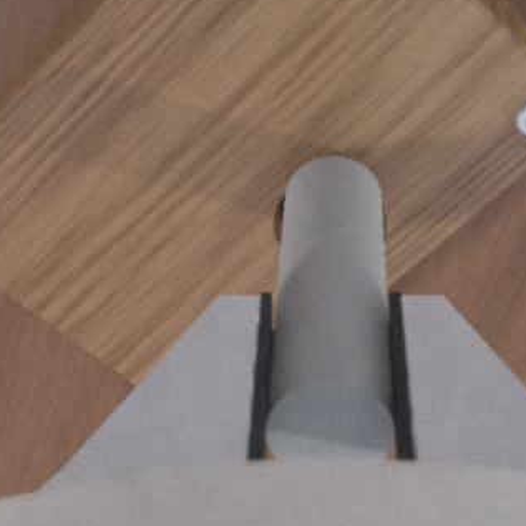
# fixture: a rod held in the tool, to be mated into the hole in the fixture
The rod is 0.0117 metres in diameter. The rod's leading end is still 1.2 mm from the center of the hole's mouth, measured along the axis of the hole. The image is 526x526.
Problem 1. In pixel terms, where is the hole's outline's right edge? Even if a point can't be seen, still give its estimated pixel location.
(387, 224)
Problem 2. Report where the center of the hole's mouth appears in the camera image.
(330, 224)
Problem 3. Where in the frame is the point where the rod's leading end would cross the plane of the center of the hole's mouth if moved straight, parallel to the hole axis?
(333, 192)
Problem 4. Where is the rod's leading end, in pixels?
(333, 197)
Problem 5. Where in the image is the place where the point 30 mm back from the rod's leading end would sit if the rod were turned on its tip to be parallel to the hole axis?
(333, 361)
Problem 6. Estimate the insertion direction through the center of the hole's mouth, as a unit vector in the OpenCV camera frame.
[0.00, -0.41, 0.91]
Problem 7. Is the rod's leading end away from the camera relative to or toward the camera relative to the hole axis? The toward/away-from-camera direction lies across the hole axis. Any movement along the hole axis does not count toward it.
toward
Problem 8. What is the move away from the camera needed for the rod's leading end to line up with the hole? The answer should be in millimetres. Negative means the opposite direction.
4.7
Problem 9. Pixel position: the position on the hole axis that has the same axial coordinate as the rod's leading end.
(330, 230)
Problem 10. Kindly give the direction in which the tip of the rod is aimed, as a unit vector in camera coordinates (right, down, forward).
[0.01, -0.41, 0.91]
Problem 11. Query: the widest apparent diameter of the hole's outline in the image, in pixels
114 px
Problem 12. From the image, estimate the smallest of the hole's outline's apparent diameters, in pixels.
95 px
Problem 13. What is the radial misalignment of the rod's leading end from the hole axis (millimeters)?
4.7 mm
